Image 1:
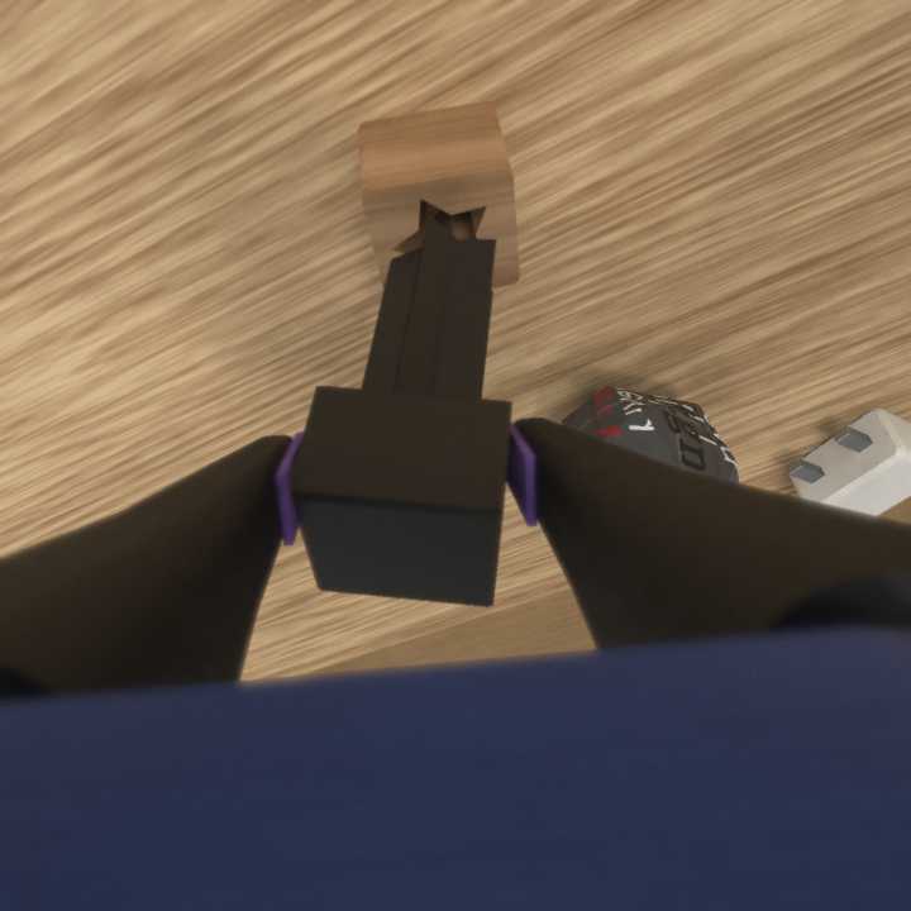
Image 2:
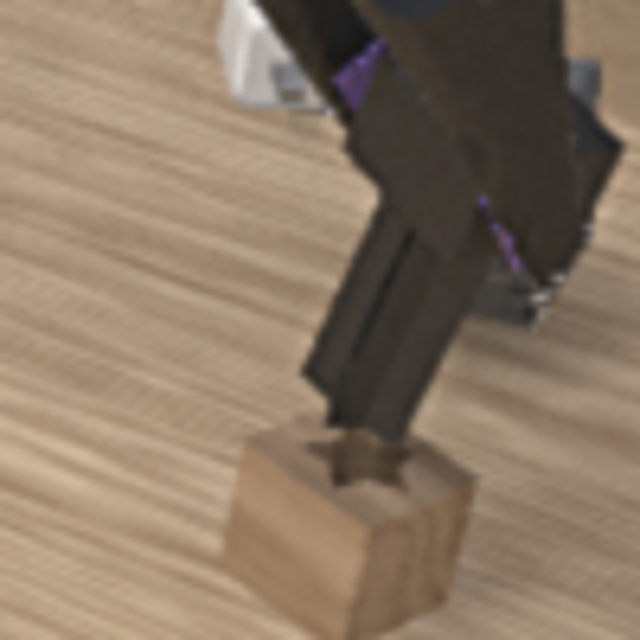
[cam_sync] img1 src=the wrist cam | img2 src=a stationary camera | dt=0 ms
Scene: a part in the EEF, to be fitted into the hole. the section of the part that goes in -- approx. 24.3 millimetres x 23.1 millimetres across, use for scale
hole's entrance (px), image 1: (445, 241)
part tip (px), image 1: (448, 263)
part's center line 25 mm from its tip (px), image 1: (434, 344)
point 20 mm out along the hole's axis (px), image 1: (454, 296)
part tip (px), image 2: (359, 403)
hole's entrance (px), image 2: (361, 459)
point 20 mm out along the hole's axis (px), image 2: (381, 371)
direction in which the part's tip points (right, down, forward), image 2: [-0.27, 0.74, 0.61]
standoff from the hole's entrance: 14 mm
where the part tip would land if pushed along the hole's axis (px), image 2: (345, 467)
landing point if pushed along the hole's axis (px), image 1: (442, 224)
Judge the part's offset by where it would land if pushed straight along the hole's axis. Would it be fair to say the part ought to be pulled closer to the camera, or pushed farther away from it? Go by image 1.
pushed
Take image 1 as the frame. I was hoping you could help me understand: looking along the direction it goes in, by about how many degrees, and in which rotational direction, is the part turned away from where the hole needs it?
7° clockwise
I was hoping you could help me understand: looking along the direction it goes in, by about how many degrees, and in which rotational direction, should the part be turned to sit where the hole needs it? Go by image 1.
7° counterclockwise
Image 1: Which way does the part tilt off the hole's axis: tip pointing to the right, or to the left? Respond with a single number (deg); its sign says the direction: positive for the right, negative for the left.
+12
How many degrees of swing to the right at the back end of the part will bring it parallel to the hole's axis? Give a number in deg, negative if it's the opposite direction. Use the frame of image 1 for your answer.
+12
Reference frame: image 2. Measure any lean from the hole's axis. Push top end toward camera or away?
away
